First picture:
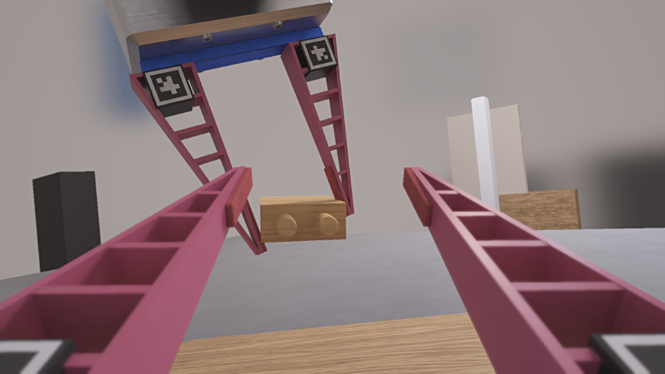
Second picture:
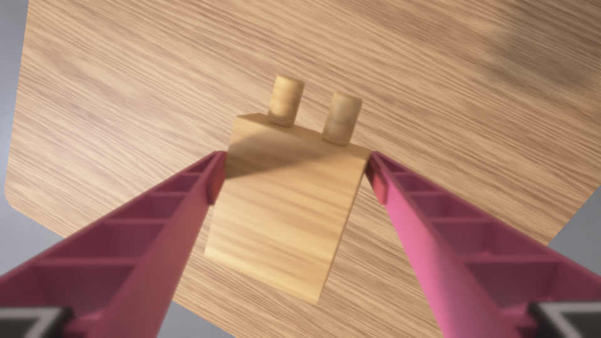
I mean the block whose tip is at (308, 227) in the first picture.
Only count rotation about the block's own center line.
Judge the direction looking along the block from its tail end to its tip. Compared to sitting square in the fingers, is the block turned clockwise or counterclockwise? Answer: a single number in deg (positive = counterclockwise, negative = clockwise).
18
